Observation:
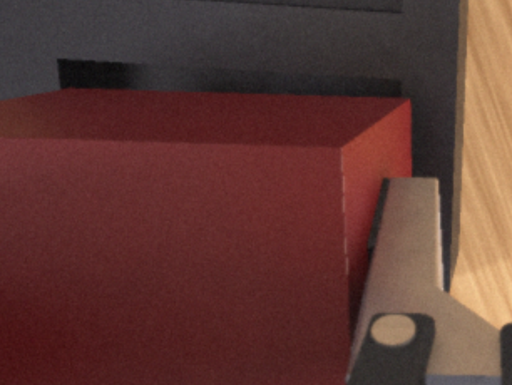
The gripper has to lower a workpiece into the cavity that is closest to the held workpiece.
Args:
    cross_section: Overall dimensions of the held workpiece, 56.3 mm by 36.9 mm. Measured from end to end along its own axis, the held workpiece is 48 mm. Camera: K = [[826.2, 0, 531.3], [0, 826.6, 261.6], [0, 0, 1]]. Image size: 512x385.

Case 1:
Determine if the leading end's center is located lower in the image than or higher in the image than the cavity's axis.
lower

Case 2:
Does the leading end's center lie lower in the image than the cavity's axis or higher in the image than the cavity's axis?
lower

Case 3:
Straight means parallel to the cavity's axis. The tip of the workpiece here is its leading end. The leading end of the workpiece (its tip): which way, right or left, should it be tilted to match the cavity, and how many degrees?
Left, 2°

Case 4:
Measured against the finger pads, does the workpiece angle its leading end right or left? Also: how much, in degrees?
2 degrees right

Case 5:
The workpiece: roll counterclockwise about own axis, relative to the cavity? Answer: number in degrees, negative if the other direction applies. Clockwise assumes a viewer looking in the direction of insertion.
2

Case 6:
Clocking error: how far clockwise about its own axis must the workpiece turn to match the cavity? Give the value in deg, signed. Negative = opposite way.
2

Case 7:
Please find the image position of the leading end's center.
(248, 202)

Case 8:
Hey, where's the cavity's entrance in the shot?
(235, 182)

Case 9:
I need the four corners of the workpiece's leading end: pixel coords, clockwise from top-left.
(69, 88), (410, 98), (413, 308), (98, 298)

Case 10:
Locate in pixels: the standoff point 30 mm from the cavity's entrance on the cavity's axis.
(168, 225)

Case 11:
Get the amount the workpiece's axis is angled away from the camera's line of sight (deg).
24

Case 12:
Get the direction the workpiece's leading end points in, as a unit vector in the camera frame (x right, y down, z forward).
[0.01, -0.30, 0.95]

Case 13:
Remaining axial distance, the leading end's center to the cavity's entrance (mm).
9 mm

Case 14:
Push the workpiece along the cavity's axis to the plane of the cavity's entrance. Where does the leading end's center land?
(263, 190)

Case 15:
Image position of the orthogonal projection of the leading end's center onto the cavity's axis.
(218, 193)
